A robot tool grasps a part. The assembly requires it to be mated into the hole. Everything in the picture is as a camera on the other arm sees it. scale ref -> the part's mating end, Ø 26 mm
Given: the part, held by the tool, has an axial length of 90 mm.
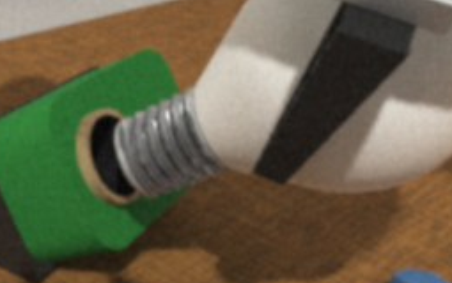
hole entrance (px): (116, 155)
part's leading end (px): (137, 159)
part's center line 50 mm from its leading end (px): (306, 88)
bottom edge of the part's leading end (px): (152, 196)
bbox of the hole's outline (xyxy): [89, 114, 142, 197]
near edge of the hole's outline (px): (92, 162)
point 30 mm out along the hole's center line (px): (202, 129)
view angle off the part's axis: 65°
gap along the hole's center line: 10.5 mm
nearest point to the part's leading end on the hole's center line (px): (145, 146)
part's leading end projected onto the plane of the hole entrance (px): (109, 167)

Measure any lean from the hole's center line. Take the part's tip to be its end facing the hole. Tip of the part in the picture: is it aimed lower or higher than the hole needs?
lower

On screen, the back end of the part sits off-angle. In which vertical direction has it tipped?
Up

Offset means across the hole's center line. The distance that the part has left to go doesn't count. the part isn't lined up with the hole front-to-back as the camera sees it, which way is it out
forward, toward the camera

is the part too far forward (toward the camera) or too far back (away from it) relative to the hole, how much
too far forward, 5.9 mm

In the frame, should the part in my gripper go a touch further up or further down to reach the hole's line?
up

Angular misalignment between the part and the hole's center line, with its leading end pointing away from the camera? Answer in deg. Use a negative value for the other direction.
-7

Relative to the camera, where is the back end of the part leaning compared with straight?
Away from the camera
